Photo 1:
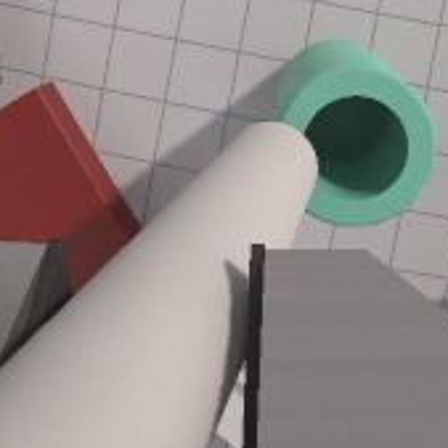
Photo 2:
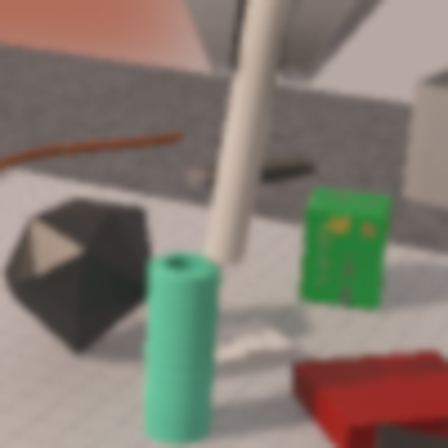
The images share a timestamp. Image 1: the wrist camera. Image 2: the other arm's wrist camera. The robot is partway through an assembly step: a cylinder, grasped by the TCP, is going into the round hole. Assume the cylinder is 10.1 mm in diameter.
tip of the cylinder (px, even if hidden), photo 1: (271, 166)
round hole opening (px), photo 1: (355, 148)
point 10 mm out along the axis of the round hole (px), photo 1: (362, 166)
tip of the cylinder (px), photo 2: (223, 258)
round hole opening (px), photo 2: (186, 263)
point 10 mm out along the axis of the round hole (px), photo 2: (188, 225)
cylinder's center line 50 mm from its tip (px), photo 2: (258, 65)
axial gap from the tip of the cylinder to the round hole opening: 1.9 mm
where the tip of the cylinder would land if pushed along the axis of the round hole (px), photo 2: (223, 266)
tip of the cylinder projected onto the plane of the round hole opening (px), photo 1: (271, 163)

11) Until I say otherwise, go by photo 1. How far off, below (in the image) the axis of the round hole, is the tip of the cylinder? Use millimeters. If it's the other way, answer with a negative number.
+1.6

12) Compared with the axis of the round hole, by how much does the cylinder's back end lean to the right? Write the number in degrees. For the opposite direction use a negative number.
-6

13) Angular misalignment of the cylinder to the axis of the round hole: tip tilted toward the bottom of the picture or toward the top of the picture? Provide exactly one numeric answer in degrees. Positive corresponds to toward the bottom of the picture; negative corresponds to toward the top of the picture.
0

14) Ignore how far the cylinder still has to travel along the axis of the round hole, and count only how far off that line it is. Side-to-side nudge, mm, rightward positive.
9.1 mm

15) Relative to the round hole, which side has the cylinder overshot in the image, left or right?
Left

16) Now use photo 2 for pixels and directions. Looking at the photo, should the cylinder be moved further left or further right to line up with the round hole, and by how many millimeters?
Further left, 9.2 mm

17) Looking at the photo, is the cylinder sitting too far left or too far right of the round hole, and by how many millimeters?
Too far right, 9.2 mm
